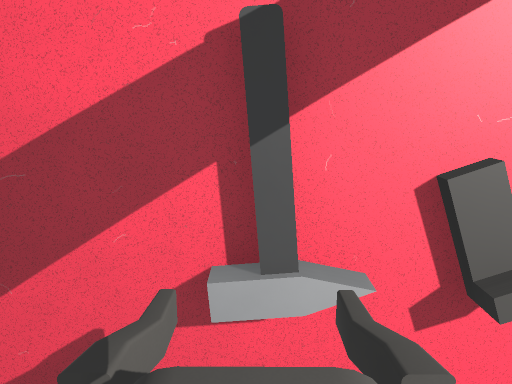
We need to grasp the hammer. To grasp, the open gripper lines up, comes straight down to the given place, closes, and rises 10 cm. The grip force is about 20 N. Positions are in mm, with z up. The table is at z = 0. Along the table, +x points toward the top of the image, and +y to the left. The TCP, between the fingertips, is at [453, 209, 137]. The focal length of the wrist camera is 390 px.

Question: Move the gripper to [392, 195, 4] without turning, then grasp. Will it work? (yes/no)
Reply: no

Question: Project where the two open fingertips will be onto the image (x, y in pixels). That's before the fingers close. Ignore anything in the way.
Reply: [231, 292] and [317, 292]

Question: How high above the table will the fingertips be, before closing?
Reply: 4 mm

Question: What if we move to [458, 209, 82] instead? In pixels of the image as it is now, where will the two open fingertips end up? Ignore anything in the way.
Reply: [195, 249] and [317, 249]

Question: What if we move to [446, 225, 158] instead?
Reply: [125, 351] and [305, 352]
